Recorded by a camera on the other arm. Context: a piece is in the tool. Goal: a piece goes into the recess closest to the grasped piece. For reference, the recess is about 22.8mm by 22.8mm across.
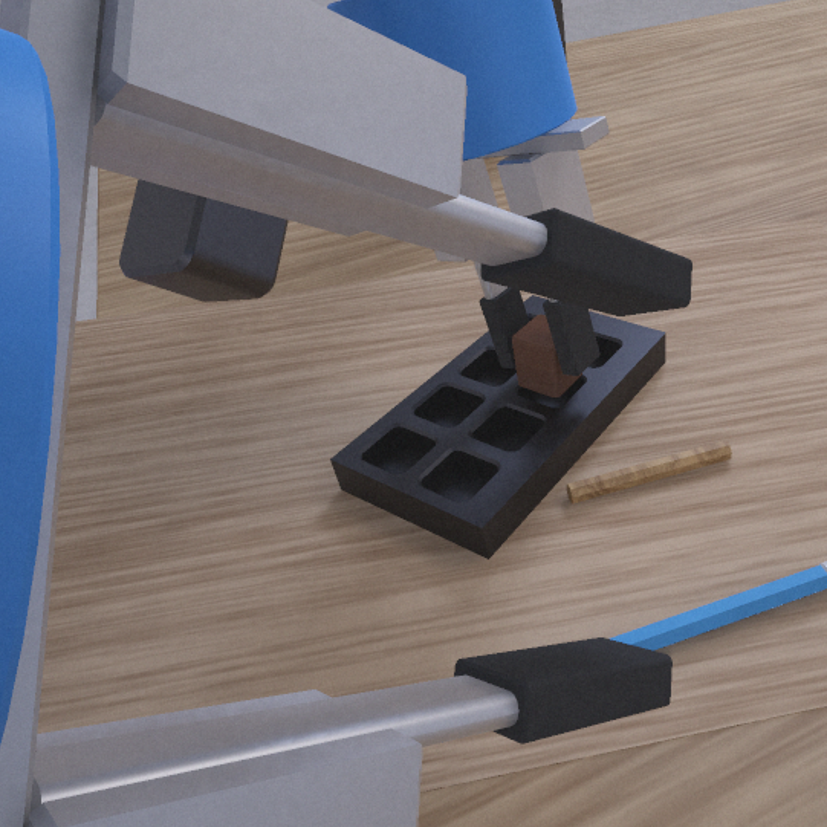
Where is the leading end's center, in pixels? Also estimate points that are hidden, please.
(550, 379)
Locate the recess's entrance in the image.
(550, 385)
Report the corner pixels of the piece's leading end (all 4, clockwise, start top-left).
(518, 385), (544, 361), (582, 374), (557, 399)
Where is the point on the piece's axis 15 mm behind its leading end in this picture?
(547, 350)
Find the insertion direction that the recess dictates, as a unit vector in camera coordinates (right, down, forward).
[0.06, 0.76, 0.65]
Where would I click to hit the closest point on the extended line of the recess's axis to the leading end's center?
(550, 379)
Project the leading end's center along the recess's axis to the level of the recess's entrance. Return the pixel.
(551, 385)
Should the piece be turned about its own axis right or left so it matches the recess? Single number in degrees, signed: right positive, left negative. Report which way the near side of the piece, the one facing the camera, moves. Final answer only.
0.0
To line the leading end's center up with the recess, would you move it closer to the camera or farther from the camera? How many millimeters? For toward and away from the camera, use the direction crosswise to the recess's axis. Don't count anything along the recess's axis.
0.6 mm farther
